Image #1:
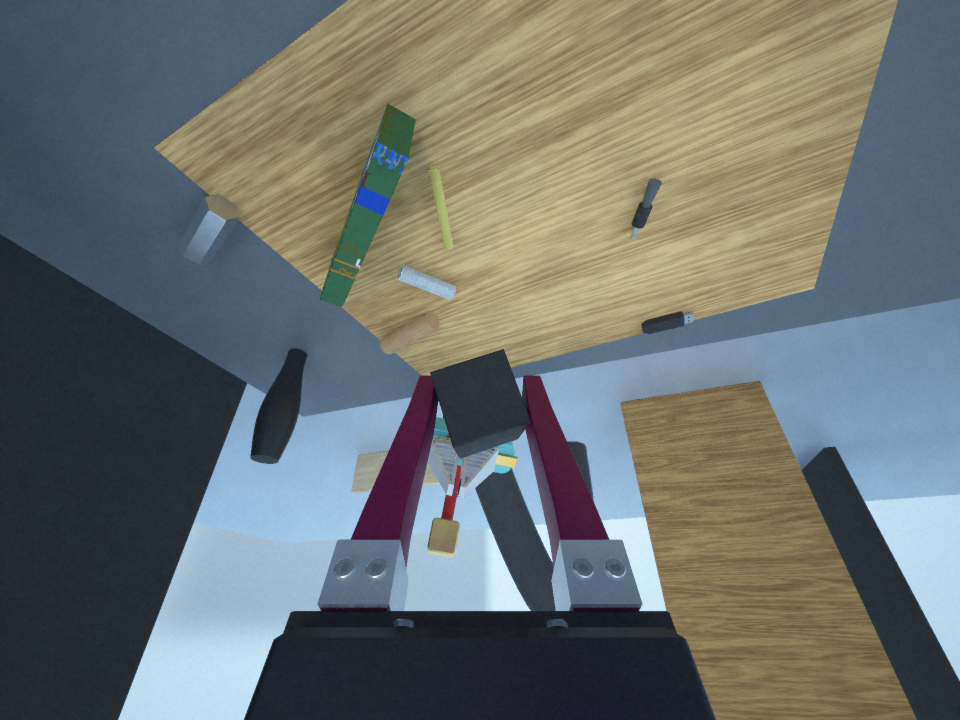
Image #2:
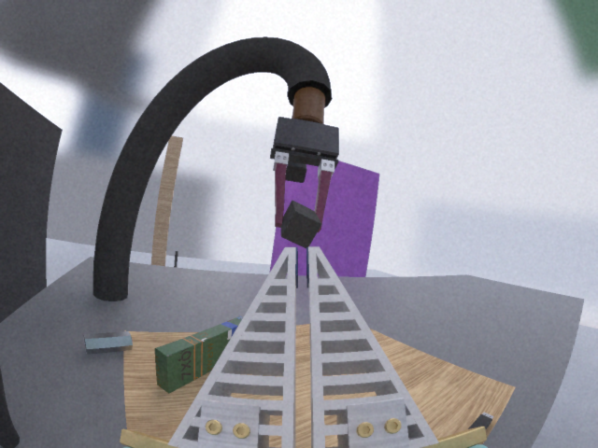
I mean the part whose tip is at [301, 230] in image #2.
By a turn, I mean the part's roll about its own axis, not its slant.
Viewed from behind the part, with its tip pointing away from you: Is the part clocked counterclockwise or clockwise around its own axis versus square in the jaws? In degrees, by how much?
counterclockwise, 18°

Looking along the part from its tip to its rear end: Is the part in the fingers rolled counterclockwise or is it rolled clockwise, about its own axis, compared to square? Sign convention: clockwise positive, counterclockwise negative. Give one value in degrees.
18

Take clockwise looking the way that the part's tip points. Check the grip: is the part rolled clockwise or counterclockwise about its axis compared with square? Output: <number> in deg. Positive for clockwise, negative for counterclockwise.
-18

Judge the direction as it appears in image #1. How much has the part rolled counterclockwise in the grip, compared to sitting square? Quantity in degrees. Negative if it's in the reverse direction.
18
